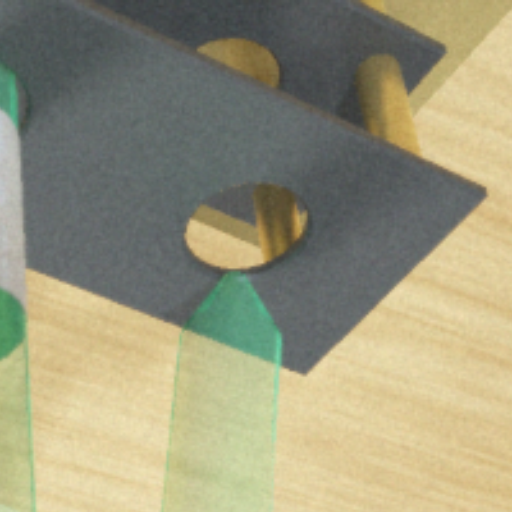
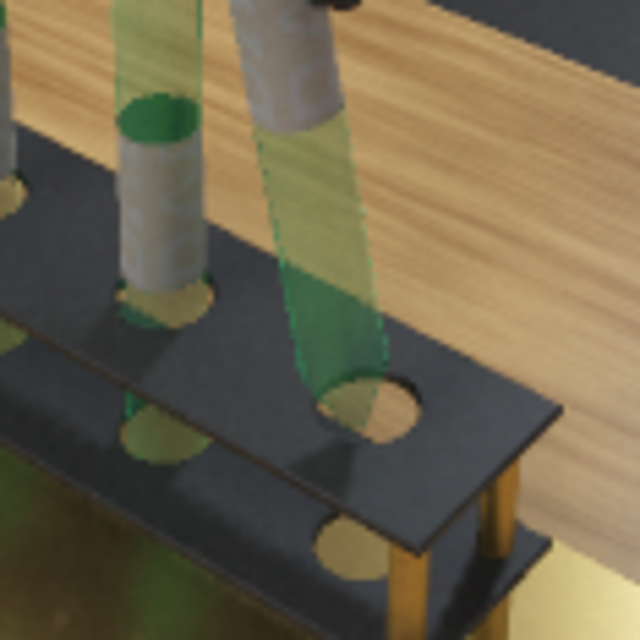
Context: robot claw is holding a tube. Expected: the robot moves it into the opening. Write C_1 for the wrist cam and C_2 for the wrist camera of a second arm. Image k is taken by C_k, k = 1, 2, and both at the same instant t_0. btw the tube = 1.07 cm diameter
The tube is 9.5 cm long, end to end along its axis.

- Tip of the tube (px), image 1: [234, 280]
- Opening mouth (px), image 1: [246, 233]
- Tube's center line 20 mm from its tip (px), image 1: [223, 416]
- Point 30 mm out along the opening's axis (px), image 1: [281, 450]
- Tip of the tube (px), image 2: [354, 424]
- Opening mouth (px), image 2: [368, 404]
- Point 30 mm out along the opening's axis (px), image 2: [373, 218]
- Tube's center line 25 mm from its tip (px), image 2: [325, 263]
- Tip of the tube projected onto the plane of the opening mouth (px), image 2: [354, 433]
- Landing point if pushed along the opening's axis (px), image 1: [233, 270]

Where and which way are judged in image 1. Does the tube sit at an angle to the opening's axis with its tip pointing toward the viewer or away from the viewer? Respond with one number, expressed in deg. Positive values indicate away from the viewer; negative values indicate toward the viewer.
4

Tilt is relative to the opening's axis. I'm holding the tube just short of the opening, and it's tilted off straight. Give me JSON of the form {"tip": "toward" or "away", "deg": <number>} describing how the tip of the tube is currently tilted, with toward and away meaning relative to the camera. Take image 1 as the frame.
{"tip": "away", "deg": 4}

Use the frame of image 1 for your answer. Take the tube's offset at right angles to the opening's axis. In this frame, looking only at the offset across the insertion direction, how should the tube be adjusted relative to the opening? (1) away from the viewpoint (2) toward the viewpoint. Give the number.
2

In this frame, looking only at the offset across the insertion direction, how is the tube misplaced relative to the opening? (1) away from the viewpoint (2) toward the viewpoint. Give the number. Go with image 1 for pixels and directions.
1

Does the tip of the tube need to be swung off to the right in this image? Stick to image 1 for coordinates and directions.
No.

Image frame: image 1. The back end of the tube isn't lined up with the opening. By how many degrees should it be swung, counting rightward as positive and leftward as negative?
+9°

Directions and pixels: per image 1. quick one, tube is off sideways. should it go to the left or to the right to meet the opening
to the right

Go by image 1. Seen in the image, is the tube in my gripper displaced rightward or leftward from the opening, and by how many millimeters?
Leftward, 2.0 mm

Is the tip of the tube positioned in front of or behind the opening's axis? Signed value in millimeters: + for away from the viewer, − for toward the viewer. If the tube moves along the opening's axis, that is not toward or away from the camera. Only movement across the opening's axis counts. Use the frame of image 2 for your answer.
-5.0

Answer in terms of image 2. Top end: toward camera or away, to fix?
toward

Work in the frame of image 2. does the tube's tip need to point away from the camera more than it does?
yes
